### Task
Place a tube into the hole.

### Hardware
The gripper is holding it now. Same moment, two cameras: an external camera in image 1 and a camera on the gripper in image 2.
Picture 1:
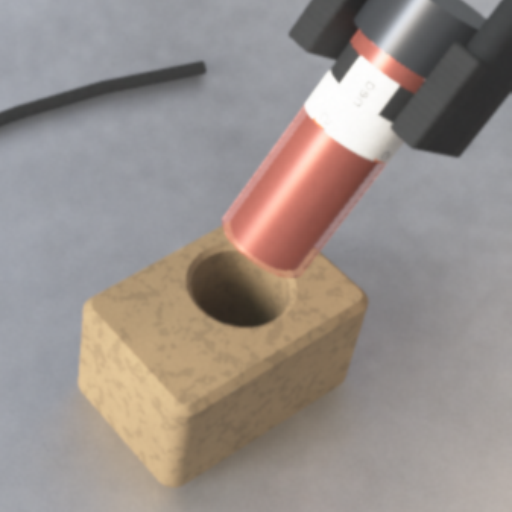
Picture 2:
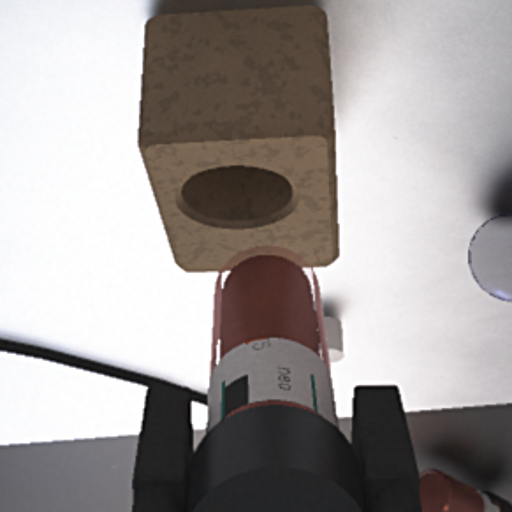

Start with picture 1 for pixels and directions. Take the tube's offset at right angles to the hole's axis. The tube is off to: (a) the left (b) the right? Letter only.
b
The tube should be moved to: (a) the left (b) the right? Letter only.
a
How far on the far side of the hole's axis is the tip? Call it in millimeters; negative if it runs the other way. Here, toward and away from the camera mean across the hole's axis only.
-6.0
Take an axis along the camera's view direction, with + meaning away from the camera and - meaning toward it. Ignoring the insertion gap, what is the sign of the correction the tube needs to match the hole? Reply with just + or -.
+
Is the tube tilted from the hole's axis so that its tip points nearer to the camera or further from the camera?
Nearer
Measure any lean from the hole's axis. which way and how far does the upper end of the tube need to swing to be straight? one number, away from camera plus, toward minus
-25°
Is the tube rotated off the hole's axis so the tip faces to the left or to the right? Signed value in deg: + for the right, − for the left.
-23
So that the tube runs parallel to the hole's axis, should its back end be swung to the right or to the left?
Left
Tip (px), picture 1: [260, 248]
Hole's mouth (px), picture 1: [241, 284]
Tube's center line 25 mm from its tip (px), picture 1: [320, 167]
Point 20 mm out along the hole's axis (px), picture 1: [251, 232]
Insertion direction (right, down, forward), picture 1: [-0.01, 0.70, 0.72]
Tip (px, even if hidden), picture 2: [266, 290]
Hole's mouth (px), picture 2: [237, 199]
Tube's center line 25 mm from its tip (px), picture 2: [269, 358]
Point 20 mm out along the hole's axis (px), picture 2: [237, 280]
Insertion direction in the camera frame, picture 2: [-0.01, -0.80, 0.60]
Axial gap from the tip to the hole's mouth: 21.4 mm
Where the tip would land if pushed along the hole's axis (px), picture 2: [264, 203]
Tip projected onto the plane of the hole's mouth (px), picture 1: [248, 304]
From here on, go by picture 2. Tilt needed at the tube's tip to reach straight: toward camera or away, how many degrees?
Toward, 34°
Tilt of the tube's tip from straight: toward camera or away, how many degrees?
Away, 34°
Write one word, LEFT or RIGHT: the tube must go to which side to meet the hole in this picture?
LEFT
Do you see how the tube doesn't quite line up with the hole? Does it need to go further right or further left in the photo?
It needs to go further left.
